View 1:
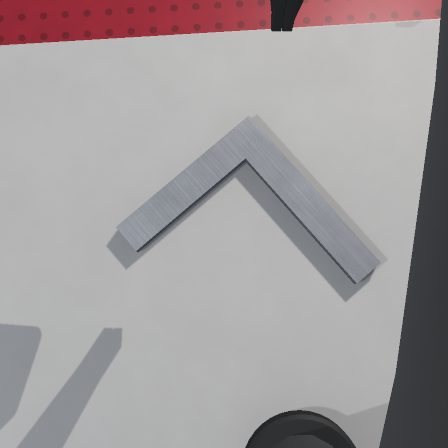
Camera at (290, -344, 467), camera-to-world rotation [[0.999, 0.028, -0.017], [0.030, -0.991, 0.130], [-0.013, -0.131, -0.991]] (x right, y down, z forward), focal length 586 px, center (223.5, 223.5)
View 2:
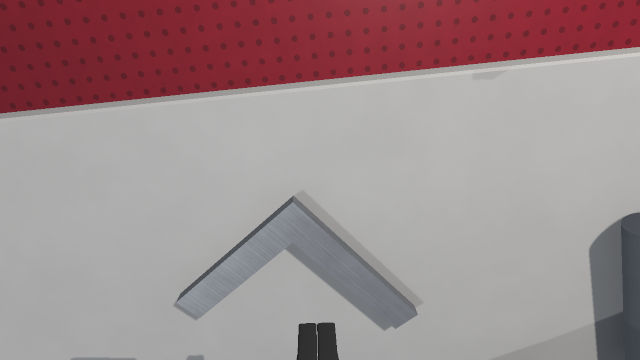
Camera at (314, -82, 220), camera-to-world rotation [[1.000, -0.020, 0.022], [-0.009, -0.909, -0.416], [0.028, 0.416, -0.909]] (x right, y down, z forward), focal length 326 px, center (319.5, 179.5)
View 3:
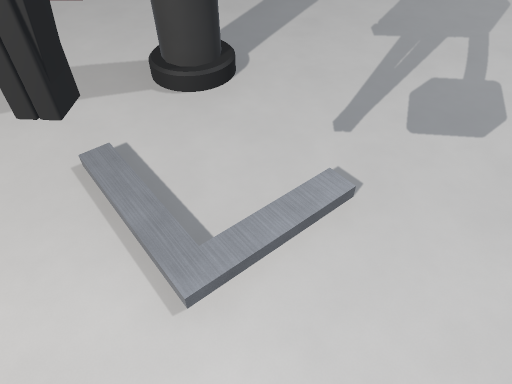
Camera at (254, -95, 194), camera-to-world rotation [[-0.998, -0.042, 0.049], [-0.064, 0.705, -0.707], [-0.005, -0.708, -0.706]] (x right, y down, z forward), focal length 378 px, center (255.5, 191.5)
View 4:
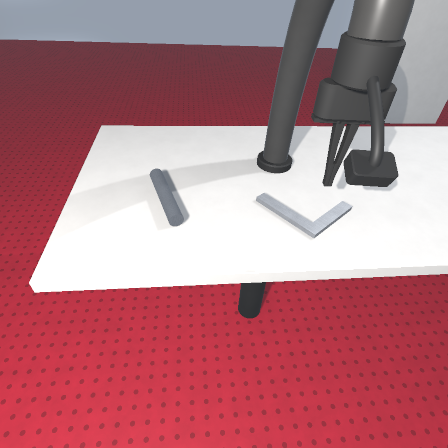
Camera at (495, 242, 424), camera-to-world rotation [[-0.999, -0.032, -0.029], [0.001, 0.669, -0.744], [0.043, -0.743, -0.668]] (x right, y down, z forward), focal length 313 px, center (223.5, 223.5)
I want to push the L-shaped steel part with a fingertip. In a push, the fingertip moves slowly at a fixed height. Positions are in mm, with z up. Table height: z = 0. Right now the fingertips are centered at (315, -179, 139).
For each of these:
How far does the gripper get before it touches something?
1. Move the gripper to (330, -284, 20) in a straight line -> All the way
